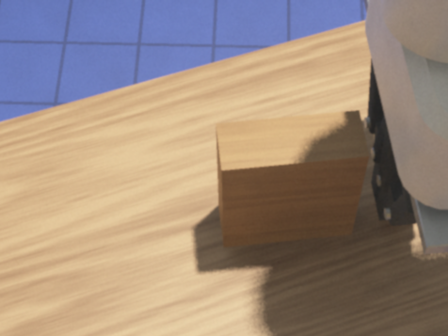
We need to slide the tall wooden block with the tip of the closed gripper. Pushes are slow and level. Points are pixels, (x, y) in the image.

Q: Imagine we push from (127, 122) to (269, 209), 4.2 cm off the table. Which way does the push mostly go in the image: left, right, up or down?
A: right

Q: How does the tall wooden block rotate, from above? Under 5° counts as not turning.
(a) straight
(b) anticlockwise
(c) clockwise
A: b
